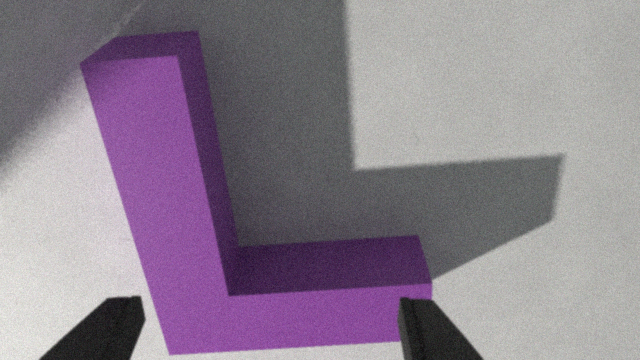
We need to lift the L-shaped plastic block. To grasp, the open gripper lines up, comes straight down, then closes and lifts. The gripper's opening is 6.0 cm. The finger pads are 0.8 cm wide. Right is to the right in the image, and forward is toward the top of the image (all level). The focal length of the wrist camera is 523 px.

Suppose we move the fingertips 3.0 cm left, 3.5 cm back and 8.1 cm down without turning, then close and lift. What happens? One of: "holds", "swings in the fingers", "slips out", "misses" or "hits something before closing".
holds
